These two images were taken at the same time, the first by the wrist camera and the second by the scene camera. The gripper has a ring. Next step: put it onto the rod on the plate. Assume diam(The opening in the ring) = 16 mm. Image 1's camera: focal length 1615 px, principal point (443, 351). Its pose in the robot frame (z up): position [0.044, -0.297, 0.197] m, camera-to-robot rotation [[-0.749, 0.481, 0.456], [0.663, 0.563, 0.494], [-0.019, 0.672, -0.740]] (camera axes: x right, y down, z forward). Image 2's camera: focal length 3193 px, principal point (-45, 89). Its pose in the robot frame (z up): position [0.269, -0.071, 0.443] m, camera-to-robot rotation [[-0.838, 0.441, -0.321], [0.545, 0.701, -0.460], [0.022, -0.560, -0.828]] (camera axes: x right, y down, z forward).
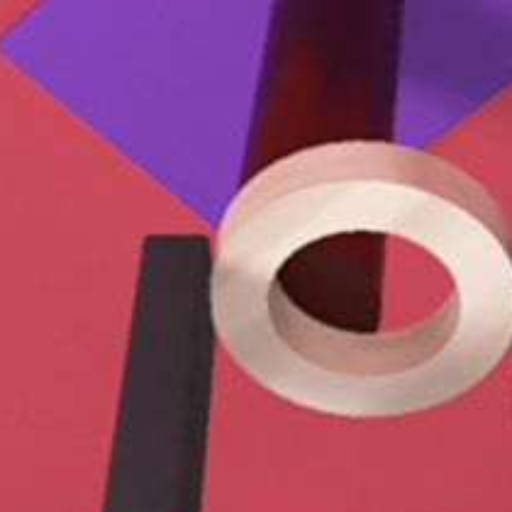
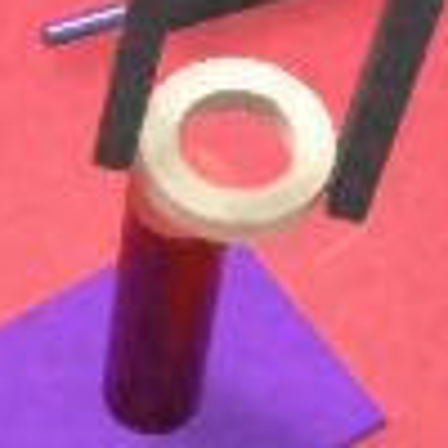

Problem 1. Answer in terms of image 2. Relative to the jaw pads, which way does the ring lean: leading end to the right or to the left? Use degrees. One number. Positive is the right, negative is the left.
3

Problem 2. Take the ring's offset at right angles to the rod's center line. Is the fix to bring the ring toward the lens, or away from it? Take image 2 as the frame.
Toward the lens, 5.6 mm.

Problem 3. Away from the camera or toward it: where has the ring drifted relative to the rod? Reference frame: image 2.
Away from it

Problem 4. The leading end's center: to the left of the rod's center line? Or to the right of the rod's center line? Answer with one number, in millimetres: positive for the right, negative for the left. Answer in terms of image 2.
6.0

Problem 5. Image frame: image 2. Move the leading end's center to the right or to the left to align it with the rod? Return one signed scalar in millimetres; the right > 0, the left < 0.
-6.0

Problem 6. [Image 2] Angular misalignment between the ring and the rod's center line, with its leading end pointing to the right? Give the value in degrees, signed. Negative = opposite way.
-1
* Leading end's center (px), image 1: (367, 263)
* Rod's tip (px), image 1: (298, 308)
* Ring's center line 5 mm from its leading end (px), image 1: (364, 302)
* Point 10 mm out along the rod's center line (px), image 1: (288, 387)
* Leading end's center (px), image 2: (232, 161)
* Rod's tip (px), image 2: (181, 191)
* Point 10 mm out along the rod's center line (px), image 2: (187, 149)
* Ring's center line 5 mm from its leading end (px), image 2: (237, 141)
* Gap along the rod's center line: 0.4 mm
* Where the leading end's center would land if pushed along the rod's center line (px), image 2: (232, 163)
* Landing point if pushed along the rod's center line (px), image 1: (367, 261)
